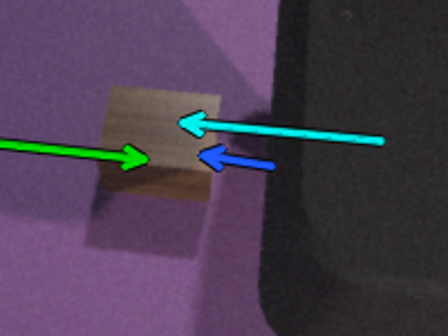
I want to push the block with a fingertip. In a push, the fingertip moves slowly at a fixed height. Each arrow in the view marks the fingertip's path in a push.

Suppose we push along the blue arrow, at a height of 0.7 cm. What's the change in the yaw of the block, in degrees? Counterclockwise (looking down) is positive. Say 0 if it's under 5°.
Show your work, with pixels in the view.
The push goes from (272, 166) to (203, 155).
In the view, it goes mostly left.
The center of mass is at (161, 144).
The push's line passes through the center of mass.
Pushing left, through the center of mass, slides it with almost no turn.
Answer: 0
